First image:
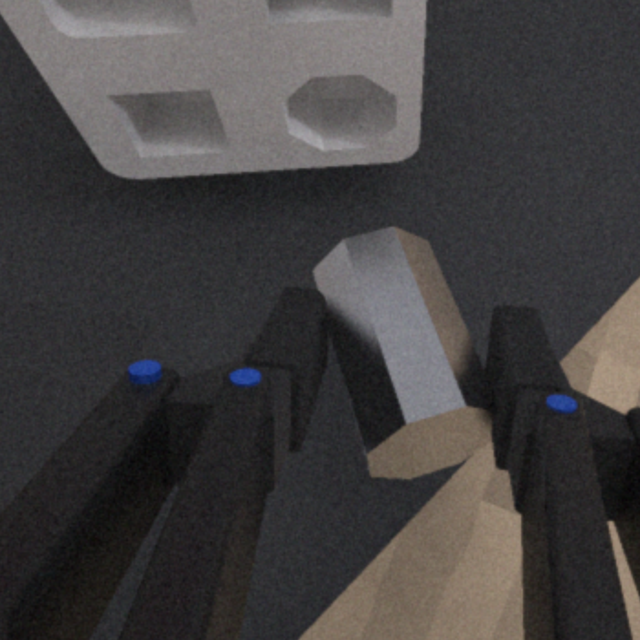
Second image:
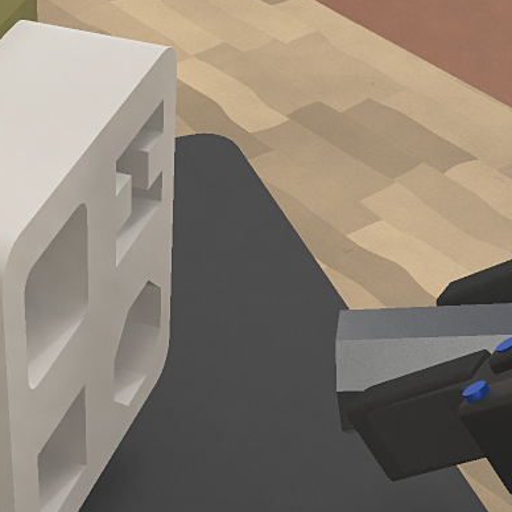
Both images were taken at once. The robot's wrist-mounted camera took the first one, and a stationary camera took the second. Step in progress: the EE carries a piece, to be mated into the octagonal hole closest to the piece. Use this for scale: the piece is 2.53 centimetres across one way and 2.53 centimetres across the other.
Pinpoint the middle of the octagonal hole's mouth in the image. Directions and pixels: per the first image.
[341, 115]

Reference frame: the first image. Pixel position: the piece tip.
[372, 270]

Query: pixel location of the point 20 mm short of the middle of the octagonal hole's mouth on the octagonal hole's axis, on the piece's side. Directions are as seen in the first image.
[345, 182]

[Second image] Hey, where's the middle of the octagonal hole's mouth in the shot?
[138, 343]

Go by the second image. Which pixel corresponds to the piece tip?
[344, 372]

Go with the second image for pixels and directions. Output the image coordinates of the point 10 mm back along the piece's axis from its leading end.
[392, 371]

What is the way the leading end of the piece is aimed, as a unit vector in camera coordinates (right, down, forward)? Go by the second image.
[-0.94, 0.03, 0.34]

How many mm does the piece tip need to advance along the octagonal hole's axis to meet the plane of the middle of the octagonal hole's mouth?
45.2 mm

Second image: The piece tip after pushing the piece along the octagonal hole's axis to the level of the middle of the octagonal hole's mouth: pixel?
[146, 321]

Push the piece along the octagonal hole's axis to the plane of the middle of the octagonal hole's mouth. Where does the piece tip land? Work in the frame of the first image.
[359, 106]

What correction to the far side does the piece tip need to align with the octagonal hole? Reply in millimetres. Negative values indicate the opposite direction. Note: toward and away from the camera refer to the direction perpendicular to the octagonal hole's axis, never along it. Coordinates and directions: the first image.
2.8

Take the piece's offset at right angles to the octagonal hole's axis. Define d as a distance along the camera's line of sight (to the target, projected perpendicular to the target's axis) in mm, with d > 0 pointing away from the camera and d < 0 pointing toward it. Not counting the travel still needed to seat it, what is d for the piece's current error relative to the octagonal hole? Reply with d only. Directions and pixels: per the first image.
-2.8

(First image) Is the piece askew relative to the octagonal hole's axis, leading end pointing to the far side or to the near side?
far side

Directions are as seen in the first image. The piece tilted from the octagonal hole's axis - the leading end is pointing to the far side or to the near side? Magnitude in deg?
11.4 deg to the far side

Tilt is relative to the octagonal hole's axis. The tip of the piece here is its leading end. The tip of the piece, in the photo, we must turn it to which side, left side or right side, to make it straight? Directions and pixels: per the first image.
right

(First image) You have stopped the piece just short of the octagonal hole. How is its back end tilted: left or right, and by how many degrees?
Right, 11.8°

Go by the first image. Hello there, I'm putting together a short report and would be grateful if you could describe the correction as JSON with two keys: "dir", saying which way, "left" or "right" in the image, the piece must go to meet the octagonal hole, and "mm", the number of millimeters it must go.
{"dir": "left", "mm": 4.6}

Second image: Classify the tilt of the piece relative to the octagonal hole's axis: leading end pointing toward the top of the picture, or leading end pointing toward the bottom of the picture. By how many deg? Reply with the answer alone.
16.2 deg down
